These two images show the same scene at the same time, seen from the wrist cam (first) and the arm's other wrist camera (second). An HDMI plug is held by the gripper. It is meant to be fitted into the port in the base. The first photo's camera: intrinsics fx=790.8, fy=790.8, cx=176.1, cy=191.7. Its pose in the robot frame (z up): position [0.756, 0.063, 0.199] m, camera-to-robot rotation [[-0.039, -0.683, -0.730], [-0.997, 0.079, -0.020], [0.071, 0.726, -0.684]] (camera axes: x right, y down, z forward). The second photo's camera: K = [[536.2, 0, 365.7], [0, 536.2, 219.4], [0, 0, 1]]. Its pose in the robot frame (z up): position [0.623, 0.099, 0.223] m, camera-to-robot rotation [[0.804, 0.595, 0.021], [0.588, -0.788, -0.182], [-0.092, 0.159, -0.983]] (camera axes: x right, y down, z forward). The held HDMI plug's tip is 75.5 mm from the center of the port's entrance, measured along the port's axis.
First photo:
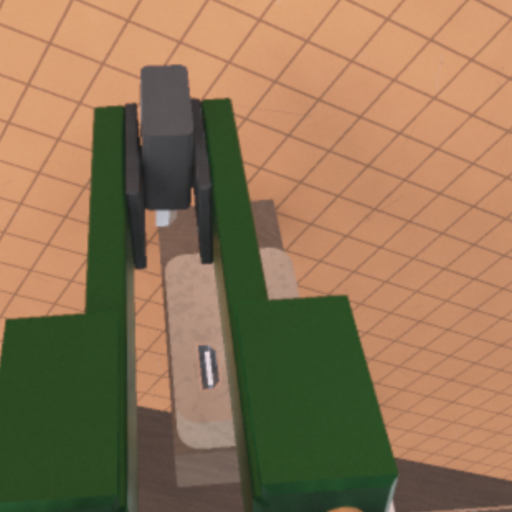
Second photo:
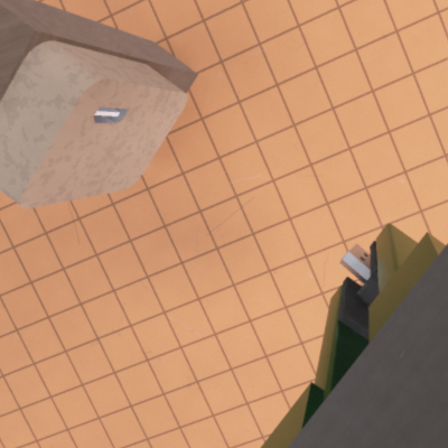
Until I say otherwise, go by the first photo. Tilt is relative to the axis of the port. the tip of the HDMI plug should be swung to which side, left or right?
right
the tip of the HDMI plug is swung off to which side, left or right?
left
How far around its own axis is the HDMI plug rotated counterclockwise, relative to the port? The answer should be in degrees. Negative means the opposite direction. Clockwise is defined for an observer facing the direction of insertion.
-1
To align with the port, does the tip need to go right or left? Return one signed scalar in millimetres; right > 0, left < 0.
9.1
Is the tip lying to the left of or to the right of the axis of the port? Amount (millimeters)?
Left, 9.1 mm
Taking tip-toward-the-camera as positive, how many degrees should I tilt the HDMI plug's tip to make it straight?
4 degrees
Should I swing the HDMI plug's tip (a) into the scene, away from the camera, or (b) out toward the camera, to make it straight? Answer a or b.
b
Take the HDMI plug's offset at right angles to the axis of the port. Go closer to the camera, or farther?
Farther.
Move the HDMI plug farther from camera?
Yes
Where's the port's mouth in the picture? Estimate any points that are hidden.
(208, 366)
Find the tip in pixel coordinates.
(165, 201)
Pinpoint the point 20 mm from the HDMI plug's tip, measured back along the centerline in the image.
(165, 139)
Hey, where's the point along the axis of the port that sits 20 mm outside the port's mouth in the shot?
(208, 328)
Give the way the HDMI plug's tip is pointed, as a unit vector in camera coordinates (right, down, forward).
[-0.02, 0.63, 0.78]
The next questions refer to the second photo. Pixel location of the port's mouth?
(110, 115)
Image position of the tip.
(347, 253)
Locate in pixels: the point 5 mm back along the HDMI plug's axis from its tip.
(361, 264)
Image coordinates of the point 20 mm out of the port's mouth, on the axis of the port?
(168, 158)
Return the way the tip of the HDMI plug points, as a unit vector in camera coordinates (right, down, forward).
[-0.76, -0.65, 0.05]
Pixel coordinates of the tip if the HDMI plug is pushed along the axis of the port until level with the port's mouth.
(122, 87)
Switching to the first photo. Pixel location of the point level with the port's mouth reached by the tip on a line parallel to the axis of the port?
(178, 375)
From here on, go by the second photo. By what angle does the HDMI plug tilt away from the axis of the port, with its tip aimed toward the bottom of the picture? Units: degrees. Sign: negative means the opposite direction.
-4
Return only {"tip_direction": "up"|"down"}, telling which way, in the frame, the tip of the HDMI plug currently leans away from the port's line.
{"tip_direction": "up"}
